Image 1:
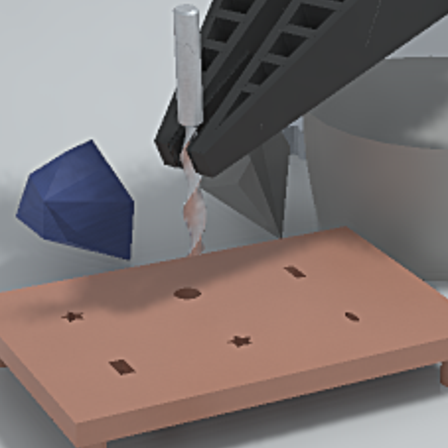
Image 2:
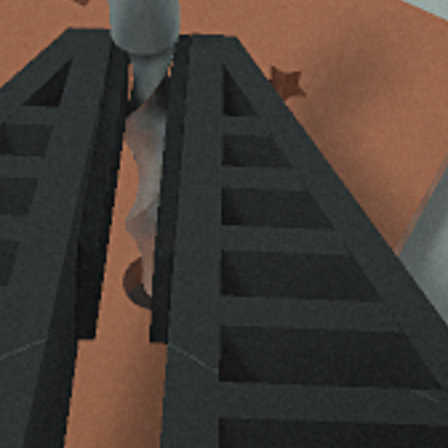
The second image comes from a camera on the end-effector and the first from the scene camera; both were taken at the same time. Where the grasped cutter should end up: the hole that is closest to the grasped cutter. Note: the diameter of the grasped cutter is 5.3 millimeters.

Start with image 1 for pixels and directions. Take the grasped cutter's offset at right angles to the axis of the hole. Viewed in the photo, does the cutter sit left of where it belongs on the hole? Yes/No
No

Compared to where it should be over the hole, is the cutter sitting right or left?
right

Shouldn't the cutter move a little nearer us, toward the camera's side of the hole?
Yes

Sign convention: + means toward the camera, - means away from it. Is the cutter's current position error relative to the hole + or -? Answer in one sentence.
The error is -.

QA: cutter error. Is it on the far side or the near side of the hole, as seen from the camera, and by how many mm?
Far side, 3.1 mm

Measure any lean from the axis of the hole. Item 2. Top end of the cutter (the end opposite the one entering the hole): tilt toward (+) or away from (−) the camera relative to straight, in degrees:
6°
